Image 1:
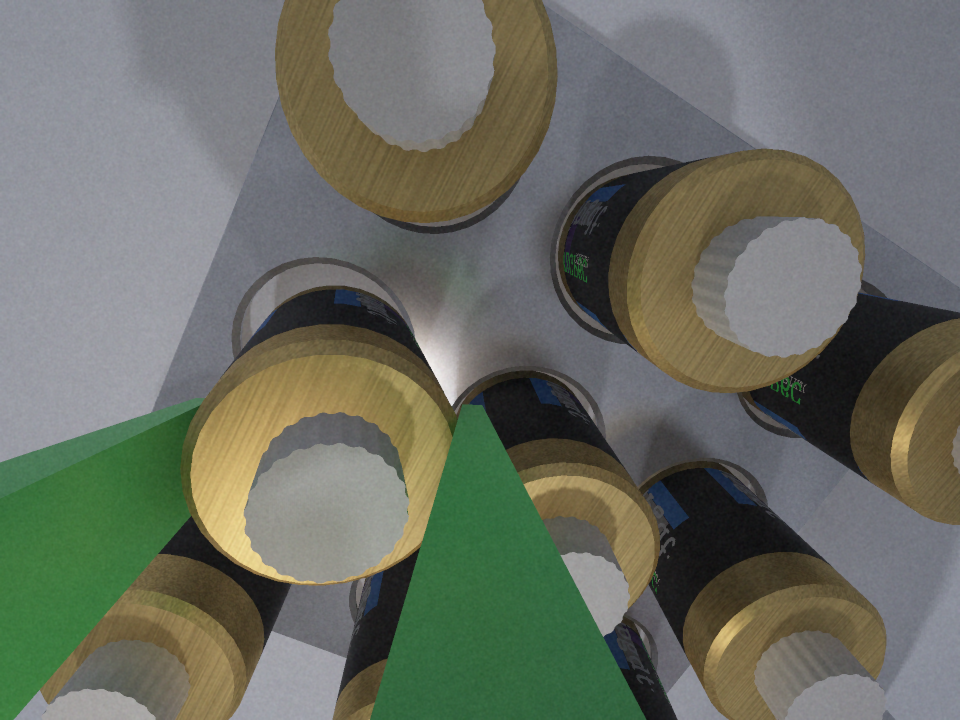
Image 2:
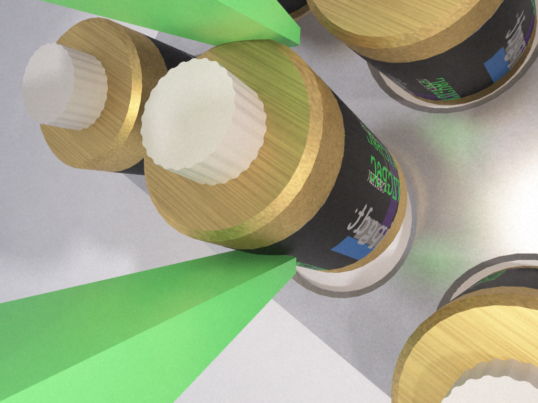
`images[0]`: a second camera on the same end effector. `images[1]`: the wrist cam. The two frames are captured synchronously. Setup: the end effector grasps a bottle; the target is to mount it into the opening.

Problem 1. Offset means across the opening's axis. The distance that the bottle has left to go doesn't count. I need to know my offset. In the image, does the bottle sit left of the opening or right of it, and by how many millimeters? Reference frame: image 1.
Right of it, 5 mm

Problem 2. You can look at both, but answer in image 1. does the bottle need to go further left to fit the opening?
yes

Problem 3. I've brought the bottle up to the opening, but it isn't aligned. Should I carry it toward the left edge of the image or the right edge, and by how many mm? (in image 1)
The left edge, 5 mm

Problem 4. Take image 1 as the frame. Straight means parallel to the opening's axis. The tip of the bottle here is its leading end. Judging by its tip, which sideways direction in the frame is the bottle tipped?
Left

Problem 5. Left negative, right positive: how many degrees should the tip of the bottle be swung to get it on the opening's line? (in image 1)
11°

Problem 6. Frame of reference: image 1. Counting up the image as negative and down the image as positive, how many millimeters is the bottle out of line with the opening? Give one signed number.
+3 mm
